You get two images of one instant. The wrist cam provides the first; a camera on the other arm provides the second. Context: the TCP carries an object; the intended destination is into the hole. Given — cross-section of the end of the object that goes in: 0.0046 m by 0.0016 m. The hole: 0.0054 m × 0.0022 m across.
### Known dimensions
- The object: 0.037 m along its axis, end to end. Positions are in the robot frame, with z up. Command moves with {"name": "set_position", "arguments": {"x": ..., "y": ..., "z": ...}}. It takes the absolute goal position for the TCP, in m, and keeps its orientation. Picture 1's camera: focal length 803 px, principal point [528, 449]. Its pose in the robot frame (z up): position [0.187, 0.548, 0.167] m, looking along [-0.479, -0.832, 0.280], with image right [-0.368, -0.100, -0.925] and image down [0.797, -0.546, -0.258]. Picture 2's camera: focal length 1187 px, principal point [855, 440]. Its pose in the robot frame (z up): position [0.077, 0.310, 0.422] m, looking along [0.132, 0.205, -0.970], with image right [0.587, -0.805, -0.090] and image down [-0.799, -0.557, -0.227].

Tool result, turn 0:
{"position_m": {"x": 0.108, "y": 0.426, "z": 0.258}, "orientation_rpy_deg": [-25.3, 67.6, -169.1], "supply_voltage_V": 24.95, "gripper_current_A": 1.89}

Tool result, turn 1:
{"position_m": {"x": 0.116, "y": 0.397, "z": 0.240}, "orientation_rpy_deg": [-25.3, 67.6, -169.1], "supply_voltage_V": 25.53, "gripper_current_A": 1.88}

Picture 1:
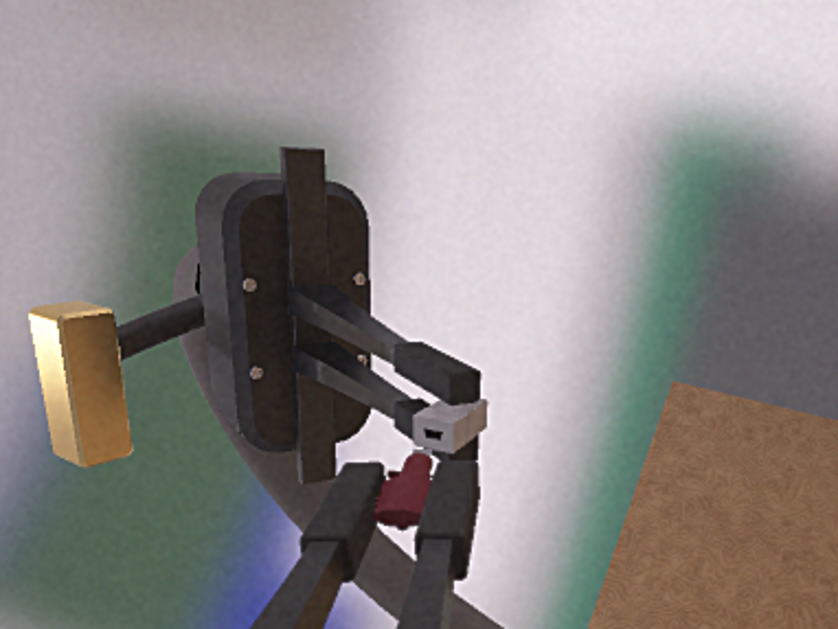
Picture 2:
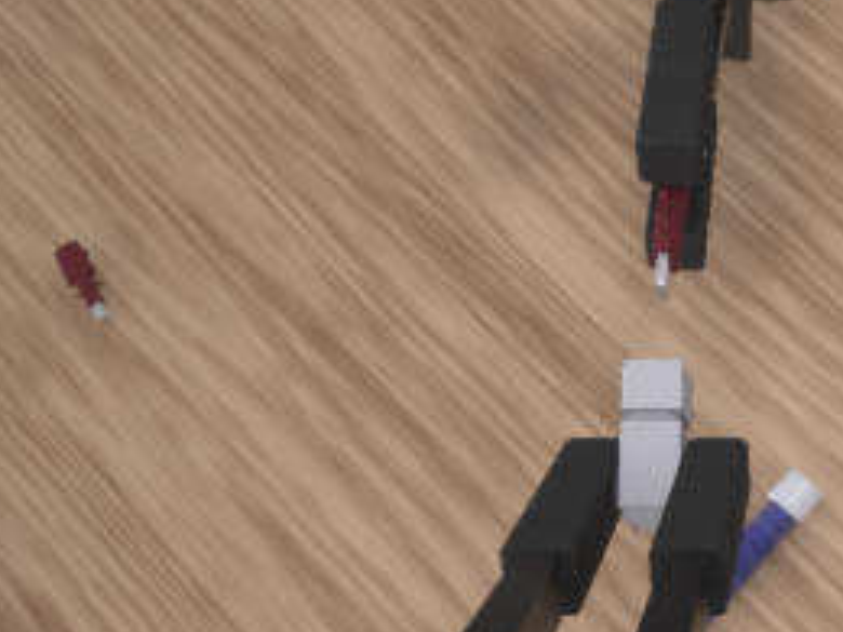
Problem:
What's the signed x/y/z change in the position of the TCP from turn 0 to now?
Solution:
{"x": 0.008, "y": -0.029, "z": -0.018}
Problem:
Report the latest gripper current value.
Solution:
1.88 A
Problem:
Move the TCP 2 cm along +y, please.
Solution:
{"name": "set_position", "arguments": {"x": 0.116, "y": 0.417, "z": 0.240}}
